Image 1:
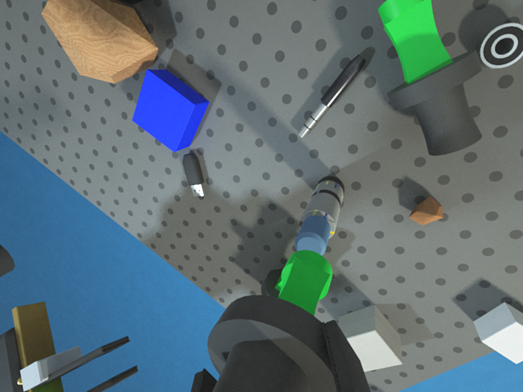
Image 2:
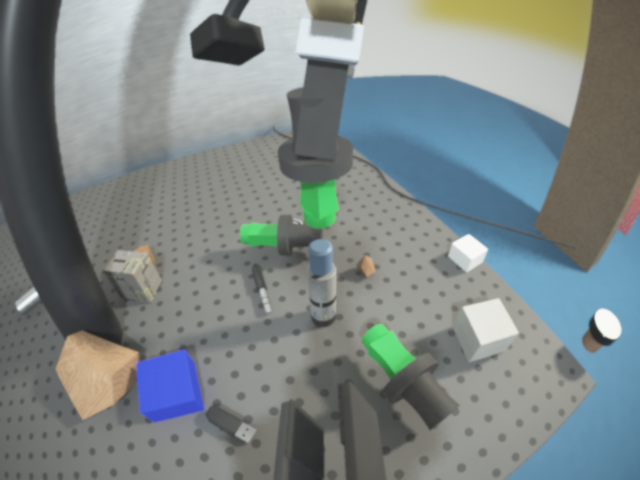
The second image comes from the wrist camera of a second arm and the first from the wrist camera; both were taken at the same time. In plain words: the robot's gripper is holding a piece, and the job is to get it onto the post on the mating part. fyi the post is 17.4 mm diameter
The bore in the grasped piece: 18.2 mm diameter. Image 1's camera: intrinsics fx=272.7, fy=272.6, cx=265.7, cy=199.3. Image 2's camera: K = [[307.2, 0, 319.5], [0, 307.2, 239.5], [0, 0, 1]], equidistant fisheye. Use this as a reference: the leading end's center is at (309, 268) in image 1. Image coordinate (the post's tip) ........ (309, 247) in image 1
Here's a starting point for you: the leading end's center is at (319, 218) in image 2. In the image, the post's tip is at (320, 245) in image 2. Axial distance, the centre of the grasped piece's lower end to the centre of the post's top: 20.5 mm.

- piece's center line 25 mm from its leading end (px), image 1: (293, 307)
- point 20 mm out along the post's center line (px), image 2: (319, 223)
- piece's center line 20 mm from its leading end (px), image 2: (318, 194)
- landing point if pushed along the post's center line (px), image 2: (320, 241)
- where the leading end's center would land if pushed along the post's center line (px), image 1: (317, 245)
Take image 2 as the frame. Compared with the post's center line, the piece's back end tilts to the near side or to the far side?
near side
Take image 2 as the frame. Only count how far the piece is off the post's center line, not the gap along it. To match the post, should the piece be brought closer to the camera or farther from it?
Closer
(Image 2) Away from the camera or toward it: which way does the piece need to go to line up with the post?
toward
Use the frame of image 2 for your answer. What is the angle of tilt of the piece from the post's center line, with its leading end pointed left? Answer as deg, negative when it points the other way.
-1
